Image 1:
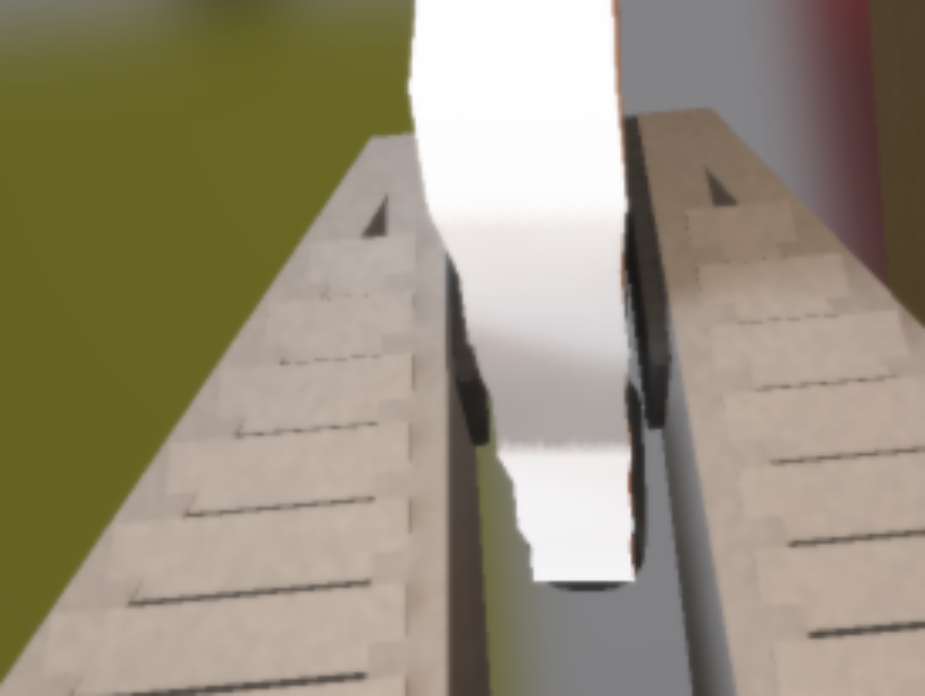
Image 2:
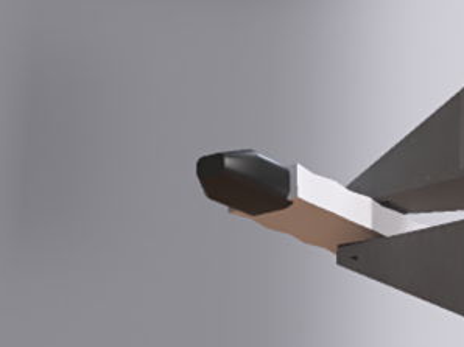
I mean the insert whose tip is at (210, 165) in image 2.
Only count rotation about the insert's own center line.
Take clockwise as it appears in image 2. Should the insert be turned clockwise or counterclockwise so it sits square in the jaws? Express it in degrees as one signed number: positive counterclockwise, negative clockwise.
-5

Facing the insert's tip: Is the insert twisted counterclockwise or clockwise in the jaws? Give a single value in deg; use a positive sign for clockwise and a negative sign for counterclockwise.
-5
